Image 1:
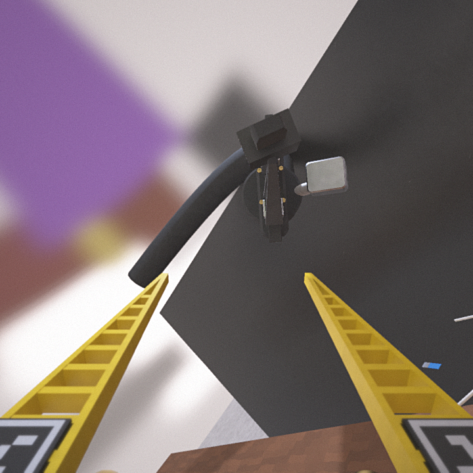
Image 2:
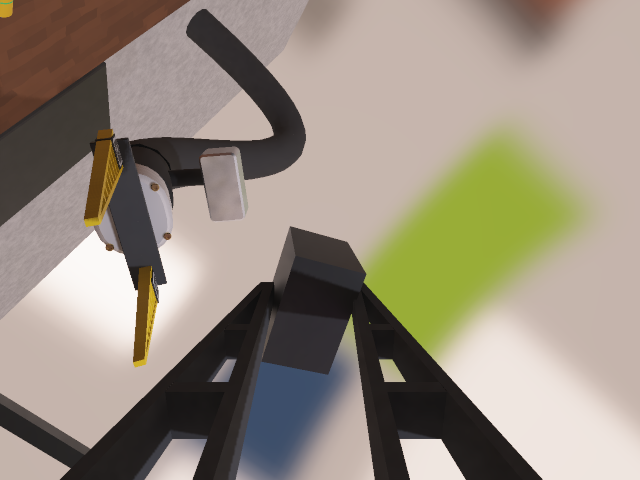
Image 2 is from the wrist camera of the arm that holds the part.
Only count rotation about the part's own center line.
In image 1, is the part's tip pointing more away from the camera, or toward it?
toward
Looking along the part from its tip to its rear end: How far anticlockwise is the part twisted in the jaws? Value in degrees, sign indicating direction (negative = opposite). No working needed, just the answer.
18
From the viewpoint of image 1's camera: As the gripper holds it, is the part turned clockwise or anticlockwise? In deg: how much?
anticlockwise, 18 degrees
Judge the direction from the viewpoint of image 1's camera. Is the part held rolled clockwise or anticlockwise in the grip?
anticlockwise
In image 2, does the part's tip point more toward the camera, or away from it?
away
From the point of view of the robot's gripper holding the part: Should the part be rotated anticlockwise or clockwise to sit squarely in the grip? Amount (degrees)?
anticlockwise, 18 degrees
